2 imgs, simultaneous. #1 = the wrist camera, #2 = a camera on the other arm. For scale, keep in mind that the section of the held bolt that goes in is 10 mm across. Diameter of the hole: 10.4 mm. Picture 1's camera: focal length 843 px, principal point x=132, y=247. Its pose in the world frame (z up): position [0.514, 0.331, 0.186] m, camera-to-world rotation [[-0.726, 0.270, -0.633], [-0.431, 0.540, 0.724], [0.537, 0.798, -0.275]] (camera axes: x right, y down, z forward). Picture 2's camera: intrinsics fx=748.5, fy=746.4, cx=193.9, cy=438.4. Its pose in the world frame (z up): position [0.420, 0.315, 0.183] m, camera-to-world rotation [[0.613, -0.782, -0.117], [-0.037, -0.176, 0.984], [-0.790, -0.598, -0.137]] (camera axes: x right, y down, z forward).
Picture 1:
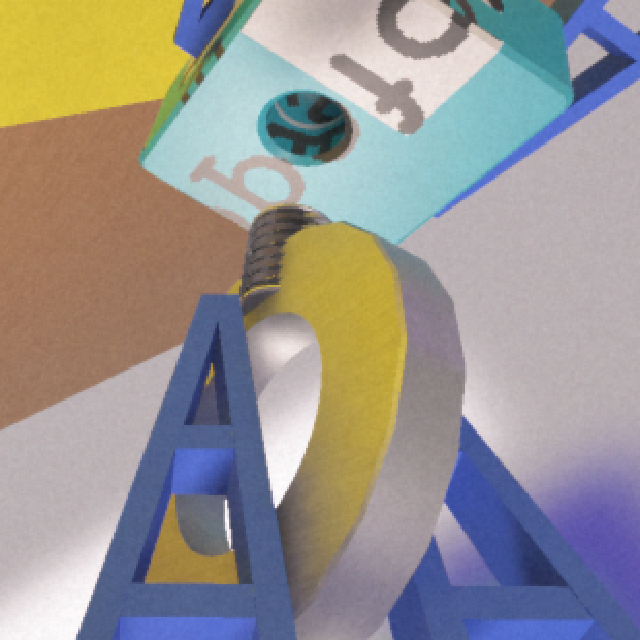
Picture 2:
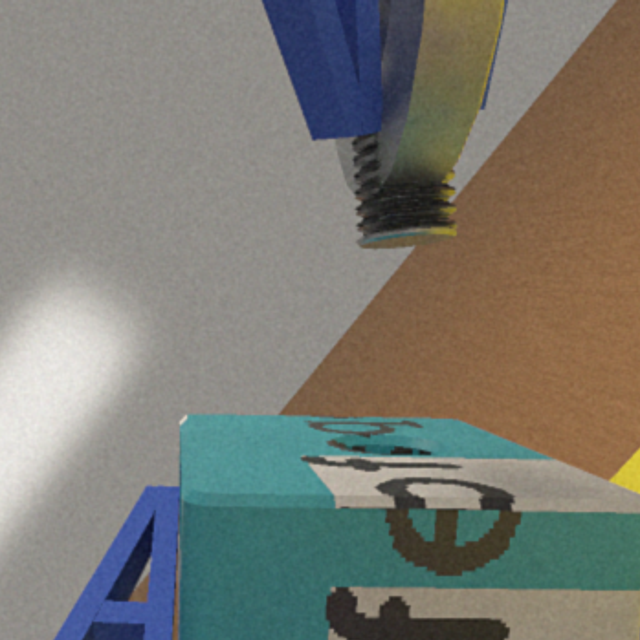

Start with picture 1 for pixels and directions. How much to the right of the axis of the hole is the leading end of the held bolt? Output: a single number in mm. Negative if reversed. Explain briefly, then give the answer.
Tip at x=293, y=230, hole at x=304, y=129
Gap along the axis ≈ 21.0 mm
Pushed straight in, it lands at x=315, y=120
Its miss has a component of 9.4 px to the right
Scale that way ≈ 7.78 px/mm
Offset = 9.4 / 7.78 = 1.2 mm
=> 1.2
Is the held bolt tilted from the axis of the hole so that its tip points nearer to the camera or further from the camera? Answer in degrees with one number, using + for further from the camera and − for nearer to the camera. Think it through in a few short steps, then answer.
If it were straight, the held bolt would be seen about 44° from end-on
It's seen about 50° from end-on
Its tail end leans 50 - 44 = 6° further from the camera, so its tip points nearer to the camera
=> -6
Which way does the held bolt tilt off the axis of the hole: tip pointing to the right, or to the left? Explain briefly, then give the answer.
Tip at x=293, y=230
20 mm back along its center line: x=275, y=384
If it were straight, that would be at x=265, y=370
The difference has a component of 12.1 px to the right
At about 10.42 px/mm, that's 12.1 / 10.42 = 1.2 mm
Its tail end leans asin(1.2 / 20) = 3° that way, so its tip points to the left
=> Left
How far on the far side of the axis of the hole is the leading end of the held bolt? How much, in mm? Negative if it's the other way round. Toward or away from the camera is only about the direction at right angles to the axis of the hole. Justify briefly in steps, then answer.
Picture 1: tip at x=293, y=230, hole at x=304, y=129
Picture 2: tip at x=406, y=242, hole at x=389, y=444
Let g be the gap along the axis, d the offset away from picture 1's camera, and s the offset to the right in picture 1
s ≈ 1.2 mm
In picture 1 it looks 11.3 mm out along the axis: 0.6 g + 0.8 d - 0.01 s = 11.3
In picture 2 it looks 20.4 mm out along the axis: 0.99 g + 0.13 d - 0.12 s = 20.4
Solving: g = 21.0 mm, d = -1.6 mm
=> -1.6
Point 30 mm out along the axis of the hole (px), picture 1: x=268, y=296
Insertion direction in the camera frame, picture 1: [0.26, -0.69, 0.67]
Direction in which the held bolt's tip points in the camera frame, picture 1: [0.21, -0.77, 0.61]
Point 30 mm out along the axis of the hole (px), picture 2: x=409, y=152
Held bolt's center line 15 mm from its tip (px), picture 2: x=399, y=85
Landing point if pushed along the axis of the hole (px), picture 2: x=391, y=447
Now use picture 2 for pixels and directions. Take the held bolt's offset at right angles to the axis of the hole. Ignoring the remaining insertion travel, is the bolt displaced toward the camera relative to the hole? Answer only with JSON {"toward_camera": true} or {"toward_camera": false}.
{"toward_camera": true}
